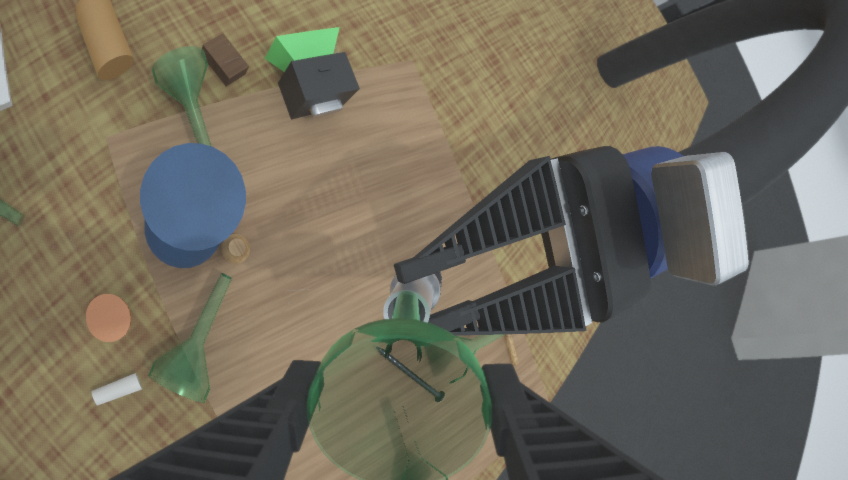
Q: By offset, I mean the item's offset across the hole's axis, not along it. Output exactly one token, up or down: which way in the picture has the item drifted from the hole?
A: up

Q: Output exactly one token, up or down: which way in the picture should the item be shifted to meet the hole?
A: down

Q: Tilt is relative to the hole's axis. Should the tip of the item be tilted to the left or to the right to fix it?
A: The tip should be tilted to the right.

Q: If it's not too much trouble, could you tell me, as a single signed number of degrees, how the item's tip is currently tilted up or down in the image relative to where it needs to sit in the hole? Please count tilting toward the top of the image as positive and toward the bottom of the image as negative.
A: +5°
